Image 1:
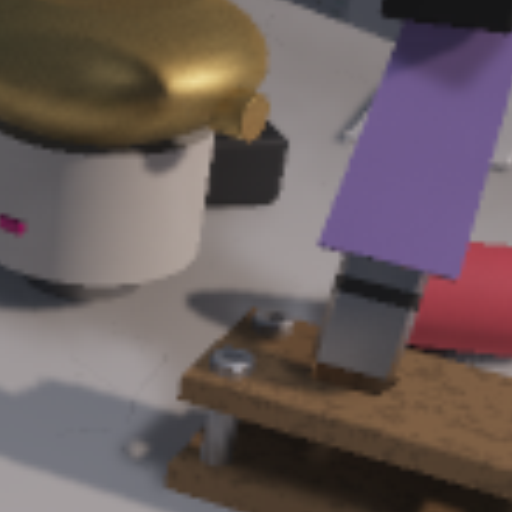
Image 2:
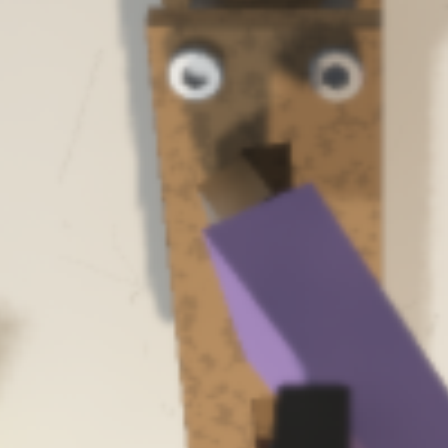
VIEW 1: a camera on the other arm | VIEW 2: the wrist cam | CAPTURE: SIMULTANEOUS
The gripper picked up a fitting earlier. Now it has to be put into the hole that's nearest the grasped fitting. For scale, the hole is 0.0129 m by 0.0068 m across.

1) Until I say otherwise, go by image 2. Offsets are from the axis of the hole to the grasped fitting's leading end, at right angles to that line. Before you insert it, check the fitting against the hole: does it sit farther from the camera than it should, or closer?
Farther
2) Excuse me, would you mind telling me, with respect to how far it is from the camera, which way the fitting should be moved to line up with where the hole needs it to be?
Nearer the camera
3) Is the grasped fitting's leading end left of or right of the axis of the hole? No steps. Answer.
Left
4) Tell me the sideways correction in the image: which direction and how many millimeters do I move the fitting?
Right, 3.9 mm
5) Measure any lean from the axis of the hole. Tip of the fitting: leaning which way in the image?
Left
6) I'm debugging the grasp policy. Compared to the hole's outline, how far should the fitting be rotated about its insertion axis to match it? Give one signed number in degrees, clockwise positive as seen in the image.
12.2°
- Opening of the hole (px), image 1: (351, 378)
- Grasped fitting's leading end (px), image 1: (351, 369)
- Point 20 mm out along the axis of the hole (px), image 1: (380, 248)
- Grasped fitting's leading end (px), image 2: (230, 206)
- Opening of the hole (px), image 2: (265, 187)
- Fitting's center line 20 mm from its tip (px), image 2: (293, 293)
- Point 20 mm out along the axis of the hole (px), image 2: (254, 280)
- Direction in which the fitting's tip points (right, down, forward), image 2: [-0.43, -0.57, 0.70]
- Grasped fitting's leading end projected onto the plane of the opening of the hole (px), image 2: (232, 191)
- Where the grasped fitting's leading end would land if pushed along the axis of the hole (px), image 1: (346, 390)
